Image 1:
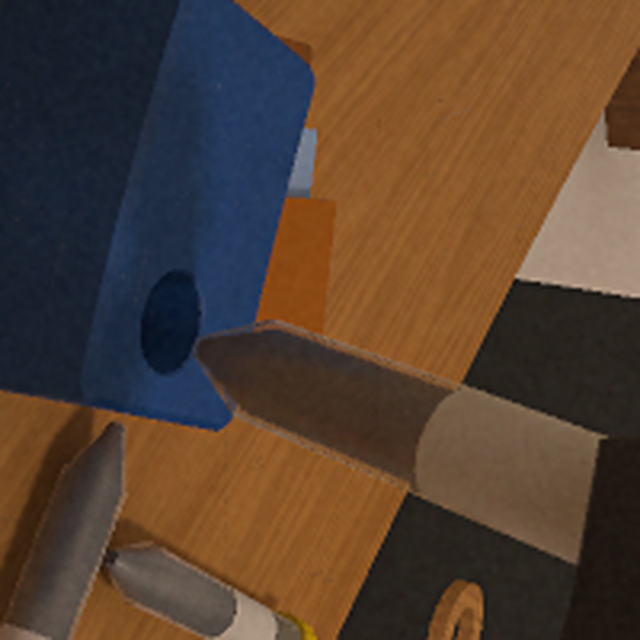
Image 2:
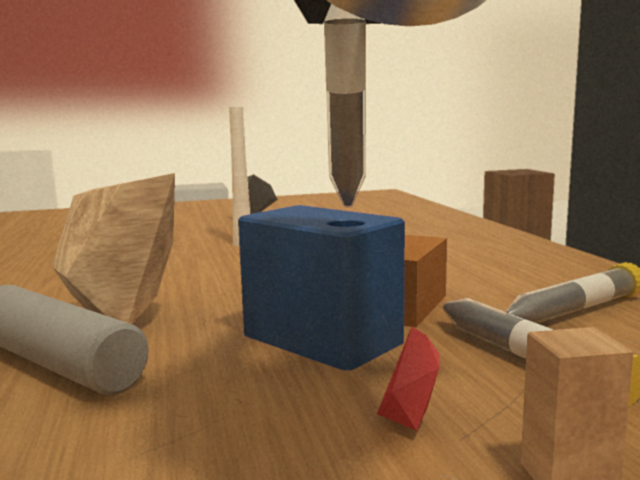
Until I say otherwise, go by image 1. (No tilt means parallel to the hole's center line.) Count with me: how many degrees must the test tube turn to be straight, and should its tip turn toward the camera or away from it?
13 degrees, toward the camera.
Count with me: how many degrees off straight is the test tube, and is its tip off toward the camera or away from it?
13 degrees, away from the camera.
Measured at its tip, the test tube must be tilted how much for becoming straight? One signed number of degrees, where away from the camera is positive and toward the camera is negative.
-13°
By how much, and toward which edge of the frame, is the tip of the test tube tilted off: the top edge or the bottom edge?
8° toward the top edge
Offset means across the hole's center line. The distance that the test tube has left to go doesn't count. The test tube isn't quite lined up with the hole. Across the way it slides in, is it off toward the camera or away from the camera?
toward
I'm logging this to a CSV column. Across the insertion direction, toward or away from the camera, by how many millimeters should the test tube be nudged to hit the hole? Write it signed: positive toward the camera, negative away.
-3.1
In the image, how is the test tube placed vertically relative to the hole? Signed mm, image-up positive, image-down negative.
-3.3 mm
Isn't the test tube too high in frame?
No
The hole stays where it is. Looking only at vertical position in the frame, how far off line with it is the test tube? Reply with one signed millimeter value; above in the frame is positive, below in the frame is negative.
-3.3 mm
